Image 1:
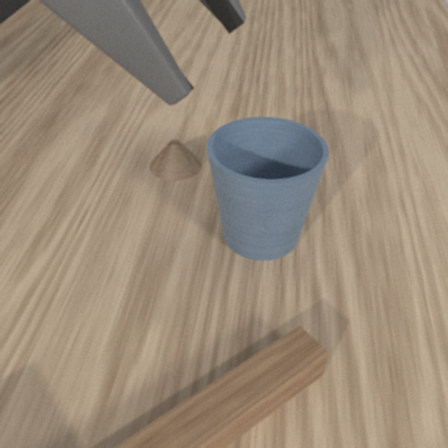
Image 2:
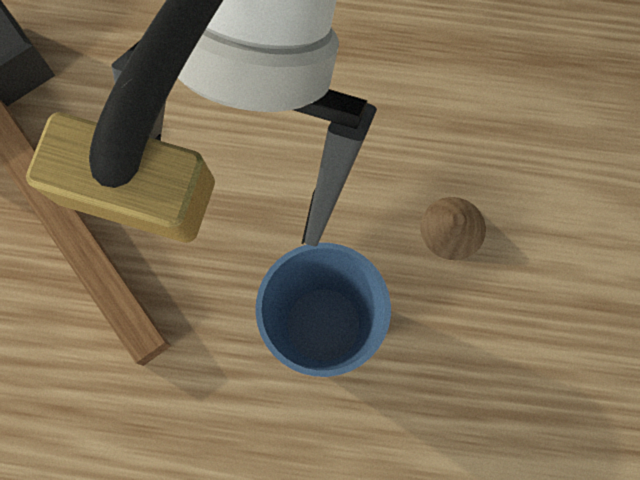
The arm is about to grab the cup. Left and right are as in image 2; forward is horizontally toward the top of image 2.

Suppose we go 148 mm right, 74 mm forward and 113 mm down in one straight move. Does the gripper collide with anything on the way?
No
